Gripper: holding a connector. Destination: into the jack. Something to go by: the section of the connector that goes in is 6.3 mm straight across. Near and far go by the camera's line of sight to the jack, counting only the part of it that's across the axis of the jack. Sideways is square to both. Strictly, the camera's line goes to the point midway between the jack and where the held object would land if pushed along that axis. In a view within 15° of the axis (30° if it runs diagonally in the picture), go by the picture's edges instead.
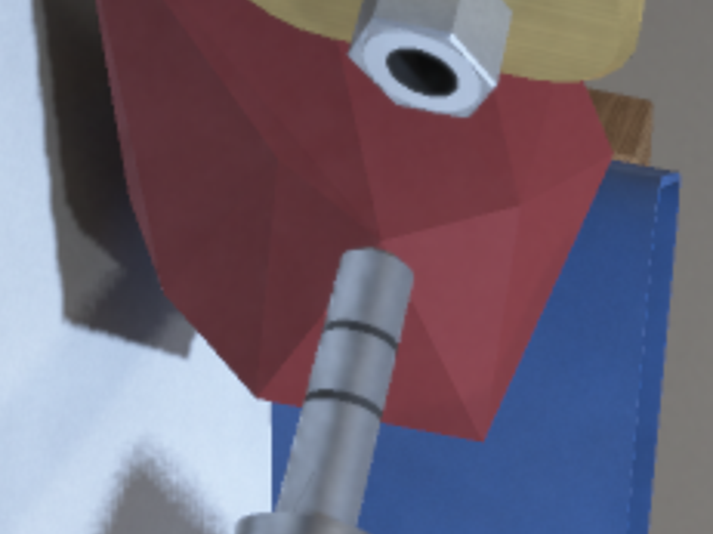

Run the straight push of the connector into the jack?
Yes. It's lined up and straight, so push it straight in.
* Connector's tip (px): (379, 261)
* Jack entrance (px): (422, 72)
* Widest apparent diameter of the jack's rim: 78 px
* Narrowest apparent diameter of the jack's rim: 42 px
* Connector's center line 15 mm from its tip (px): (347, 392)
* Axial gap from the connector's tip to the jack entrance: 24.4 mm
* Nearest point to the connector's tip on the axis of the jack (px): (376, 261)
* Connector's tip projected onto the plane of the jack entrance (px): (425, 72)
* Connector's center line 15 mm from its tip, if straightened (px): (348, 392)
